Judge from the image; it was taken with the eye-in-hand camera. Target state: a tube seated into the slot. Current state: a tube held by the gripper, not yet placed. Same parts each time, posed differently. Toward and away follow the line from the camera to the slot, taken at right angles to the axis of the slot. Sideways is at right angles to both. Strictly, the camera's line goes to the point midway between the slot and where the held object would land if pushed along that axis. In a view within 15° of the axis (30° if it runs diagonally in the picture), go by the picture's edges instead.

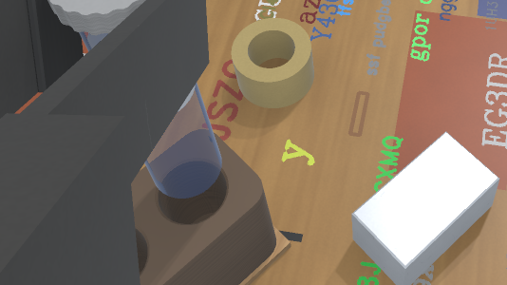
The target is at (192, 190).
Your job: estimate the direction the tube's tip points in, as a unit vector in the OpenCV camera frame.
[0.00, 0.63, 0.77]

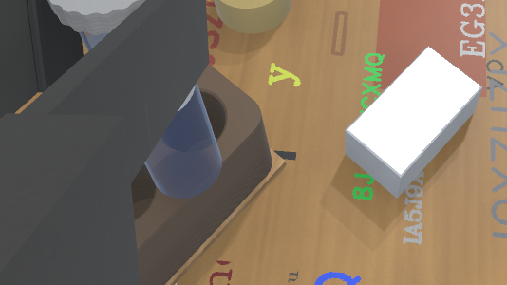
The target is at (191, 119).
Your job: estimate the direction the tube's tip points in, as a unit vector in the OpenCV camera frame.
[0.00, 0.63, 0.77]

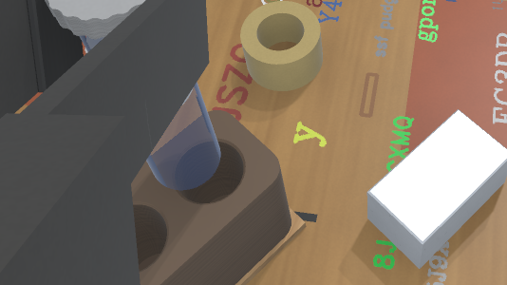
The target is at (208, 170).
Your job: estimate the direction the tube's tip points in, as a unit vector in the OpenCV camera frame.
[-0.01, 0.60, 0.80]

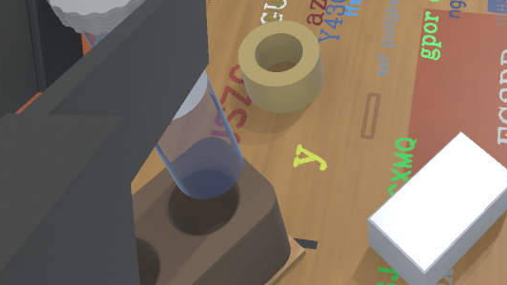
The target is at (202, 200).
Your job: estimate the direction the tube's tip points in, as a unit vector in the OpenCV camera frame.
[0.08, 0.63, 0.77]

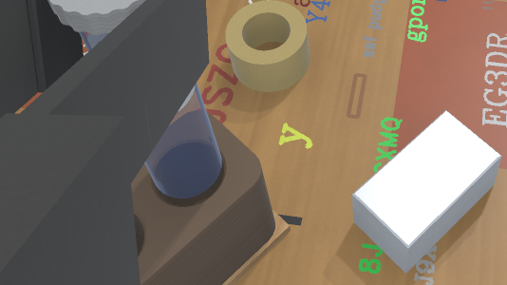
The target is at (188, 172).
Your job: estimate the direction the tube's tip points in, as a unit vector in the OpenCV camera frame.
[0.00, 0.63, 0.77]

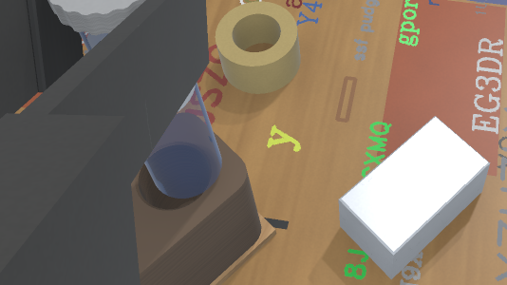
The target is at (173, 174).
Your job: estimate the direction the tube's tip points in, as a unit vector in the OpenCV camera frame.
[0.00, 0.63, 0.77]

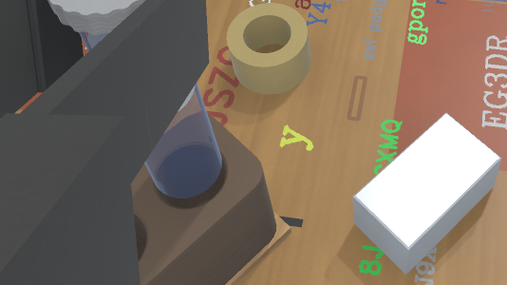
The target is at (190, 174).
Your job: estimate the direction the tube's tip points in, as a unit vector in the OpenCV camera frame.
[0.00, 0.63, 0.77]
